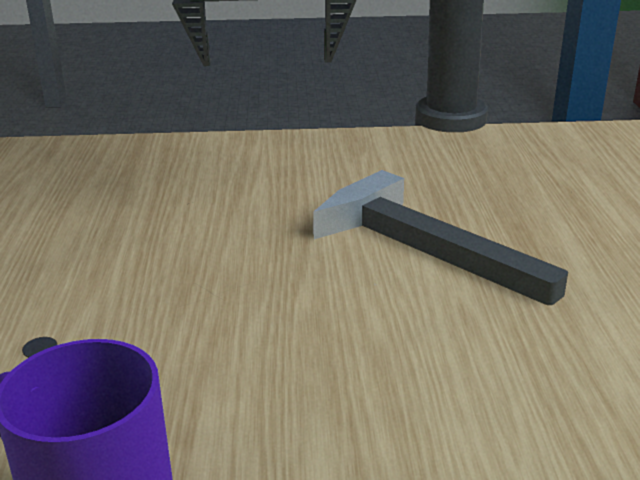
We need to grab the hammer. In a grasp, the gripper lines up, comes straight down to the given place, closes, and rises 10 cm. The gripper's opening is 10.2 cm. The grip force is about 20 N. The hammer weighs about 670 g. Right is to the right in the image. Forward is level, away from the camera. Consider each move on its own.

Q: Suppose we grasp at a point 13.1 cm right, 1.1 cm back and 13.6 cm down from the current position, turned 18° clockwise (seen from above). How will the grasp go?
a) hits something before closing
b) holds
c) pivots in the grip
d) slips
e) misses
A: a

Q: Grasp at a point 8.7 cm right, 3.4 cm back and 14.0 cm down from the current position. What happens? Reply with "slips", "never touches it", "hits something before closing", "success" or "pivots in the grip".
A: slips
